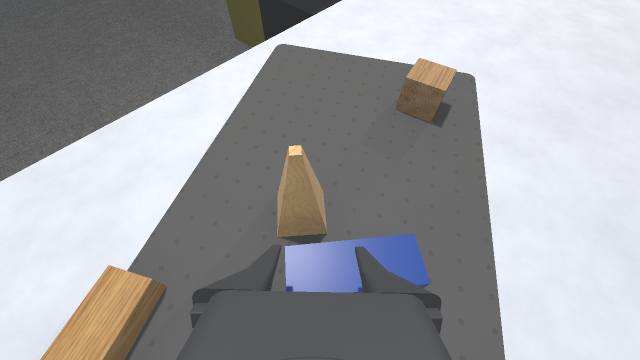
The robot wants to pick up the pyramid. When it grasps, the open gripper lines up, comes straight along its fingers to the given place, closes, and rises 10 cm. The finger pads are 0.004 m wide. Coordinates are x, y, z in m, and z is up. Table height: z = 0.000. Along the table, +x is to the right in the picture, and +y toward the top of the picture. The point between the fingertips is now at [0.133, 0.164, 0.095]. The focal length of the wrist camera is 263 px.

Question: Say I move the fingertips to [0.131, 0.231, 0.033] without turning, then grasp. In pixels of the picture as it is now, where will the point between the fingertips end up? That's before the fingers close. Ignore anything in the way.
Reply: [316, 203]

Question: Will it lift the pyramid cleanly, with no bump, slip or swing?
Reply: No

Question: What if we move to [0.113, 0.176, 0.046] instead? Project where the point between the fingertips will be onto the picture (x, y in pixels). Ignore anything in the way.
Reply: [293, 253]

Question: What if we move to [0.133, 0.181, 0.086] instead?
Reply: [318, 230]

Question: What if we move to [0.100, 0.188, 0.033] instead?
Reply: [280, 245]

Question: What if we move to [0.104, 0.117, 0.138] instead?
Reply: [249, 322]
